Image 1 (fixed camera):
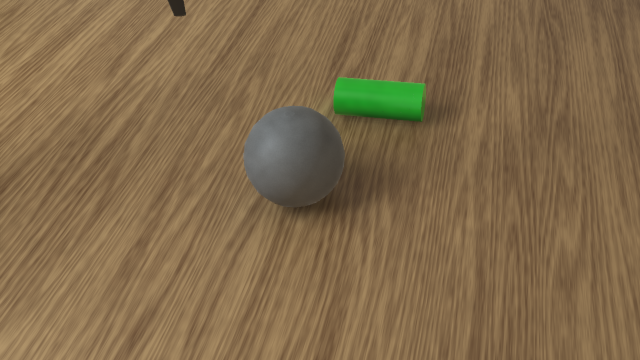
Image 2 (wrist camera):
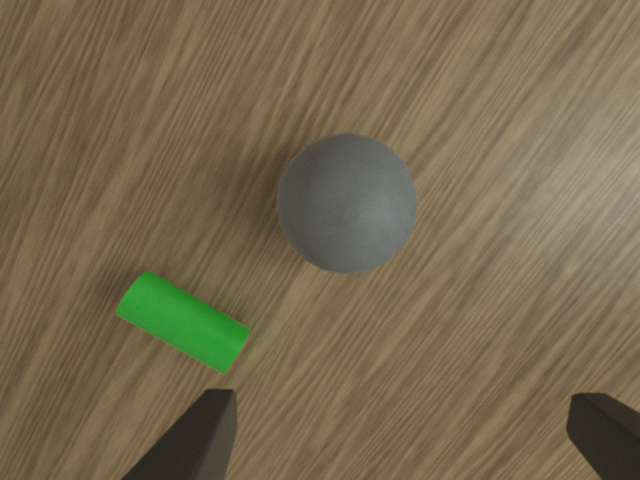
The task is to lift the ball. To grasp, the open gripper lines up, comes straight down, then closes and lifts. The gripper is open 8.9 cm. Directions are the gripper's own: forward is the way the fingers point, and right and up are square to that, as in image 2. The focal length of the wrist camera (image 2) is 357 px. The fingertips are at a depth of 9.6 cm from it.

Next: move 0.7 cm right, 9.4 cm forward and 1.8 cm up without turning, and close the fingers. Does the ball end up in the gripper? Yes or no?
No

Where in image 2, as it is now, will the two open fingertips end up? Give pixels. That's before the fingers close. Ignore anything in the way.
(291, 252) and (464, 254)

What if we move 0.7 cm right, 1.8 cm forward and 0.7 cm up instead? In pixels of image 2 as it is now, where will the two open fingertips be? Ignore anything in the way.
(272, 350) and (556, 353)

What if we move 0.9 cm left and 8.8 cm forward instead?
(257, 290) and (433, 292)

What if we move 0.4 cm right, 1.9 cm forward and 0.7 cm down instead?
(264, 386) and (537, 389)

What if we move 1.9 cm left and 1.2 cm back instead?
(142, 444) and (521, 448)

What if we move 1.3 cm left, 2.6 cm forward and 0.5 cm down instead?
(216, 370) and (476, 373)

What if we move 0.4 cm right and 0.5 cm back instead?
(246, 421) and (594, 424)
